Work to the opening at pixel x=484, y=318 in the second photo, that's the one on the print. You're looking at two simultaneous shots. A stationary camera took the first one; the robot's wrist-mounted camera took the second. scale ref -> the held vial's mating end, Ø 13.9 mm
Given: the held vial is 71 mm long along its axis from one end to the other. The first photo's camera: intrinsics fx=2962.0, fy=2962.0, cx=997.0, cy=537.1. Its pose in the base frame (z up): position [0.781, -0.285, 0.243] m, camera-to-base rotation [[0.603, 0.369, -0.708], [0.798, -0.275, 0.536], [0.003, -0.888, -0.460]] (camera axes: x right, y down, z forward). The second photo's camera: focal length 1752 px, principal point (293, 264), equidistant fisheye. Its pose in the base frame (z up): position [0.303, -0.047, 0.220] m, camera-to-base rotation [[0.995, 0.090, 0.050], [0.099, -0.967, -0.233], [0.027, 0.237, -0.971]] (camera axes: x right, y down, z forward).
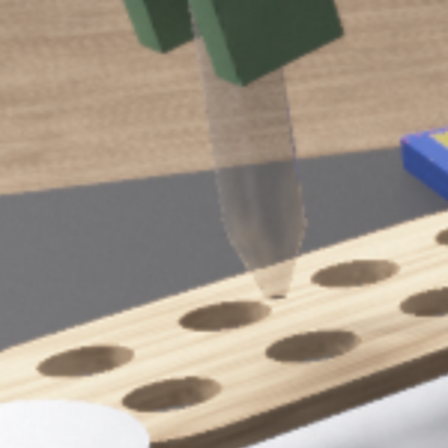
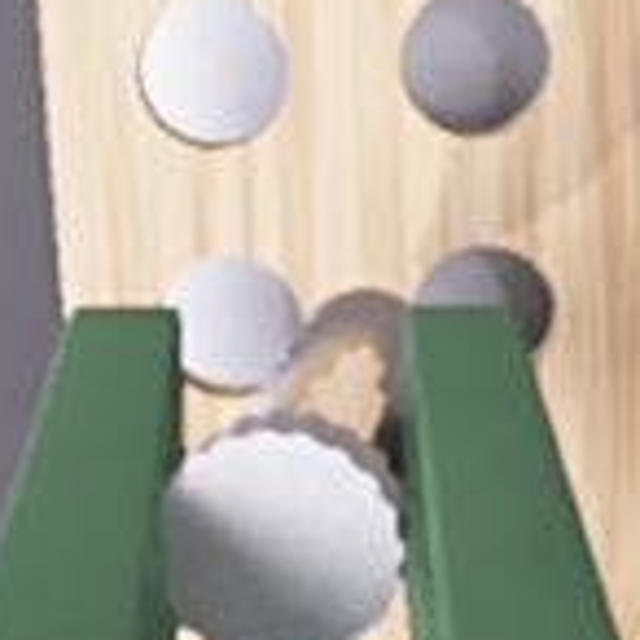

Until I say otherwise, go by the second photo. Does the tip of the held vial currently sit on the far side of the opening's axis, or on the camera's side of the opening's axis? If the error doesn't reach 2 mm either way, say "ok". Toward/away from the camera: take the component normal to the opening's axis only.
ok
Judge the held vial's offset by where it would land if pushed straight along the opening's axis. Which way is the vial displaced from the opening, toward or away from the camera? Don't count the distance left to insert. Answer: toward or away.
toward
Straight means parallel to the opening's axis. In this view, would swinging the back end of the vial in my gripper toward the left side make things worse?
Yes
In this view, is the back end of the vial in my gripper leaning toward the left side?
Yes
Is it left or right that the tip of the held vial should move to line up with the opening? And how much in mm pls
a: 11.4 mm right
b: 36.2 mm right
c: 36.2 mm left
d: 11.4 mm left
a
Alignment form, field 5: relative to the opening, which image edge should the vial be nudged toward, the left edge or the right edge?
Right edge
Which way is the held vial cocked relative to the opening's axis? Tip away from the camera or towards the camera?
away
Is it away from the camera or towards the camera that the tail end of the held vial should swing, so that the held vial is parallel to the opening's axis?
away
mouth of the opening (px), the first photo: (313, 346)
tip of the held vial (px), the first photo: (276, 297)
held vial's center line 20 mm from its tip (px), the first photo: (259, 185)
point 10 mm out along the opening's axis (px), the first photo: (304, 291)
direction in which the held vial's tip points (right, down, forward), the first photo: [0.07, 0.95, 0.31]
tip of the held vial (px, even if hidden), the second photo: (378, 328)
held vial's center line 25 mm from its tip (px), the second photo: (351, 387)
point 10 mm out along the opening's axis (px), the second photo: (487, 344)
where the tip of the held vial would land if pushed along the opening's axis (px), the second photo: (379, 312)
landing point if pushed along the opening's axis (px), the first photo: (282, 331)
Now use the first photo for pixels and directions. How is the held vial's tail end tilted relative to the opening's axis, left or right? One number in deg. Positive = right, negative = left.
1
